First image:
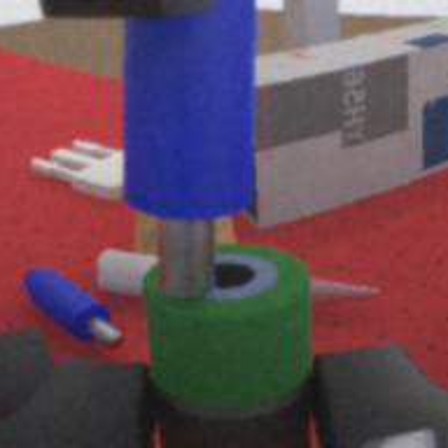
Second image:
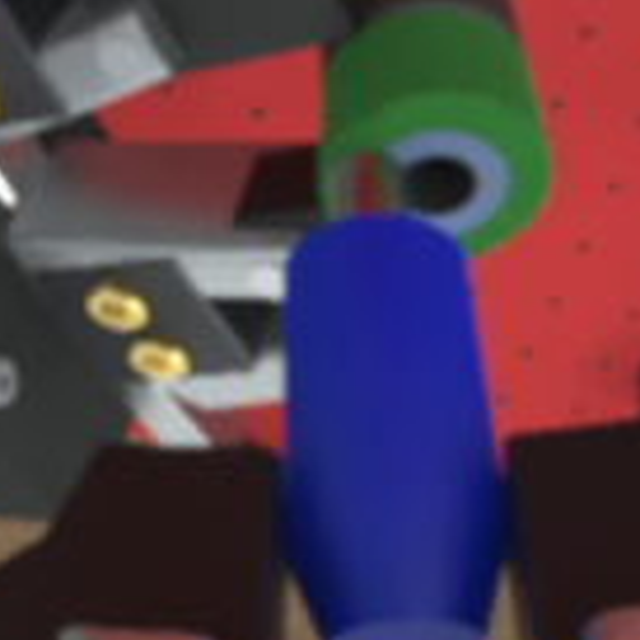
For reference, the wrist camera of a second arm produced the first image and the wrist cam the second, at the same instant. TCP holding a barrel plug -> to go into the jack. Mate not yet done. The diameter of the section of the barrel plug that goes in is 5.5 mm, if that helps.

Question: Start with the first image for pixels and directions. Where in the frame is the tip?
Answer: (186, 291)
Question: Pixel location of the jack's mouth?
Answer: (225, 275)
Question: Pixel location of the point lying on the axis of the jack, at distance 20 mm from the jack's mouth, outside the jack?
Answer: (216, 100)
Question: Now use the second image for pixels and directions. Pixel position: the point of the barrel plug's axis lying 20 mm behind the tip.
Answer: (382, 372)
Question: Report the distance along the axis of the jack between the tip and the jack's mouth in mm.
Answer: 0.3 mm
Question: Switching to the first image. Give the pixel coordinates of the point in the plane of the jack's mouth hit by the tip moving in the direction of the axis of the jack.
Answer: (186, 293)
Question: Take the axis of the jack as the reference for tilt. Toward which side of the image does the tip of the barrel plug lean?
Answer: Left
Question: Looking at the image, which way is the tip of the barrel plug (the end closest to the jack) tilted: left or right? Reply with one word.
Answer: left
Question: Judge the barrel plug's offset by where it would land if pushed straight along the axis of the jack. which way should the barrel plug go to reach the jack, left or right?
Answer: right
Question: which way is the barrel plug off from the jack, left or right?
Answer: left
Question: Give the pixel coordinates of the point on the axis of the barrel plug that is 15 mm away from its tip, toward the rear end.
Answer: (187, 158)
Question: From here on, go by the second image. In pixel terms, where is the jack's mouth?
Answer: (436, 185)
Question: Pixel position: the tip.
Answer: (367, 169)
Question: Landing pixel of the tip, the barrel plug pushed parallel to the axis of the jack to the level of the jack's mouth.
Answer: (367, 167)
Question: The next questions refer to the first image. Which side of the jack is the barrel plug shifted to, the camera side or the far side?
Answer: The camera side, 3.6 mm.
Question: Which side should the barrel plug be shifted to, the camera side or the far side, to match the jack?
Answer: The far side, 3.6 mm.
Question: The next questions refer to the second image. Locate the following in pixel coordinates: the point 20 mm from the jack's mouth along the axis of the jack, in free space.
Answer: (459, 374)
